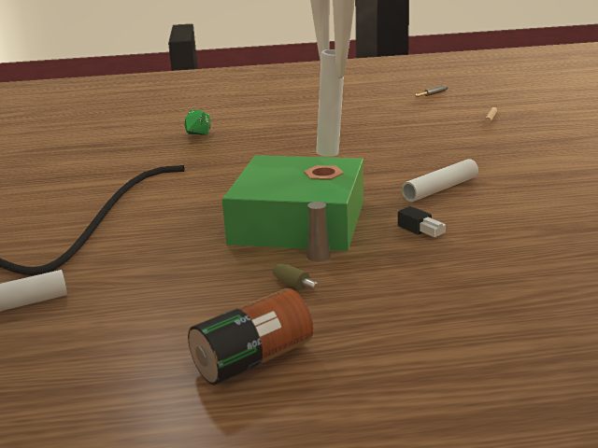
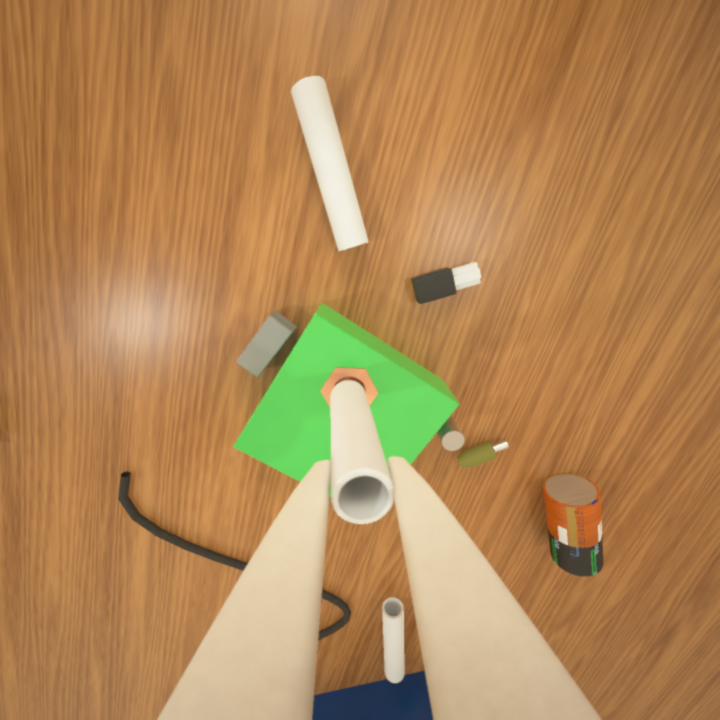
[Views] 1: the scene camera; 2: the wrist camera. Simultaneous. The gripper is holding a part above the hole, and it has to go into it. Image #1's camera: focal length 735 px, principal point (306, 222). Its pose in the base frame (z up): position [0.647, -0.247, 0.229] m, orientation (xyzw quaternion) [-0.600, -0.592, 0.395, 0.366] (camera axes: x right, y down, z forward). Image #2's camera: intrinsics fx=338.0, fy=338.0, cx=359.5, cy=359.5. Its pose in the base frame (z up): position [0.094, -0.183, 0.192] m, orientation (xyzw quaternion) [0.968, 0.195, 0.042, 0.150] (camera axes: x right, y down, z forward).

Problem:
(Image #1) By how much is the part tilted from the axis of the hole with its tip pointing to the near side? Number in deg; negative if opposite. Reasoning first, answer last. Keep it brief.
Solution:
If it were straight, the part would be seen about 70° from end-on
It's seen about 69° from end-on
Its back end leans 70 - 69 = 1° to the near side, so its tip points to the far side
Final answer: -1
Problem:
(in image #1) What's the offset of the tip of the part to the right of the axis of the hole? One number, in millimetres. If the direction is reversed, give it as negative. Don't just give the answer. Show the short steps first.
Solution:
Tip at (327, 152), hole at (323, 171)
Gap along the axis ≈ 15.0 mm
Pushed straight in, it lands at (328, 170)
Its miss has a component of 4.4 px right
Scale that way ≈ 1.3 px/mm
Offset = 4.4 / 1.3 = 3.4 mm
Final answer: 3.4
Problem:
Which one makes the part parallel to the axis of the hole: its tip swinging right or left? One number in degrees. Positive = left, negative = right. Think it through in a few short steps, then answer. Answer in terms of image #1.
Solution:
Tip at (327, 152)
50 mm back along its center line: (331, 88)
If it were straight, that would be at (325, 87)
The difference has a component of 5.6 px right
At about 1.37 px/mm, that's 5.6 / 1.37 = 4.1 mm
Its back end leans asin(4.1 / 50) = 5° that way, so its tip points left
Final answer: -5
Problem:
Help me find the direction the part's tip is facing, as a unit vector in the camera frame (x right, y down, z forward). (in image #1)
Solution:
[-0.04, 0.89, 0.45]
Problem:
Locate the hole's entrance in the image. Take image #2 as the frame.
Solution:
(349, 392)
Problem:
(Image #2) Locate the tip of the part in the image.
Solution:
(348, 397)
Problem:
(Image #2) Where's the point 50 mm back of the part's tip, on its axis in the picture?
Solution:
(356, 448)
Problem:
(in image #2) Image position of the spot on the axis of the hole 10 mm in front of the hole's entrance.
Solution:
(349, 400)
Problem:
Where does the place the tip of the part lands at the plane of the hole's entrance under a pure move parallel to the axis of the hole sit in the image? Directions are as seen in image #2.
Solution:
(348, 385)
